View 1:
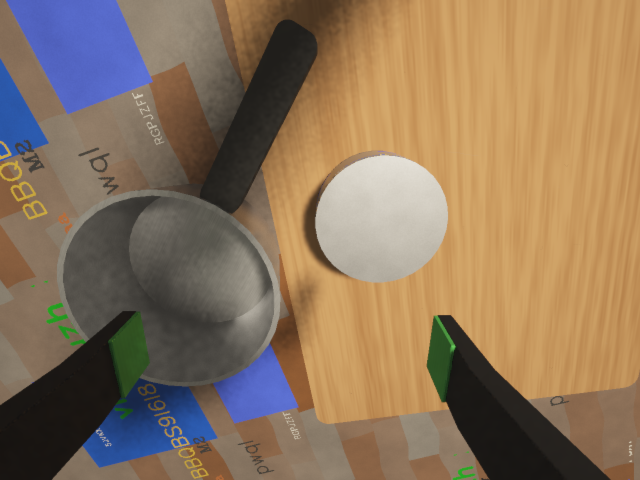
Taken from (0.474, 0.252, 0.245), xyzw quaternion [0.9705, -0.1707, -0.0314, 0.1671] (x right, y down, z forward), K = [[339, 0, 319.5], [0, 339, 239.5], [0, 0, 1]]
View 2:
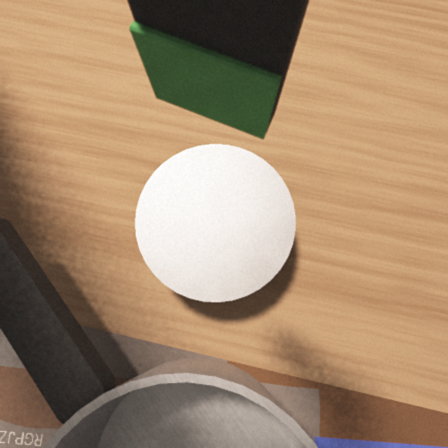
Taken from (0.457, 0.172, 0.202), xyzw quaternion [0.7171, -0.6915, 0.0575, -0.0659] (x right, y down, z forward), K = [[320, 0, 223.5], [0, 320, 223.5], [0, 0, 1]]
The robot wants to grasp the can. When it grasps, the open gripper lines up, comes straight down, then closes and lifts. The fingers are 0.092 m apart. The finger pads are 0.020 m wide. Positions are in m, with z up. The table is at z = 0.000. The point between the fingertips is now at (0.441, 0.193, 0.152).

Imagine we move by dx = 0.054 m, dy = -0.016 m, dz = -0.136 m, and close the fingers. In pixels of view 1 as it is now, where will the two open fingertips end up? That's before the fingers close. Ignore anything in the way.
(320, 215) and (452, 217)

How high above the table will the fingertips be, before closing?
0.016 m

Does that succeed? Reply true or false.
false
